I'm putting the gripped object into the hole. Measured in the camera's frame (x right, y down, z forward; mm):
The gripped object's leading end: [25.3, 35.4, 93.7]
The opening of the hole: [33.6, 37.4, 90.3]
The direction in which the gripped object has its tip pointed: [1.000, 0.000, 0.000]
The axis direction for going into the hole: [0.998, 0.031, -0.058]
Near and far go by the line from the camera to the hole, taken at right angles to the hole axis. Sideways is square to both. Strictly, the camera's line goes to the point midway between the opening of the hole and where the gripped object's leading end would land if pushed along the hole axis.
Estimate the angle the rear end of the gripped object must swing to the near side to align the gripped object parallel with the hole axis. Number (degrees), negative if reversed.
-2

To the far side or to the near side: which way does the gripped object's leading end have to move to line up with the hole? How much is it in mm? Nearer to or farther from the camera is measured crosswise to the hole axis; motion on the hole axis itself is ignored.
Near side, 2.1 mm

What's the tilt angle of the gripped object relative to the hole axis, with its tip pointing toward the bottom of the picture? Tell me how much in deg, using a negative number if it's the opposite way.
-3
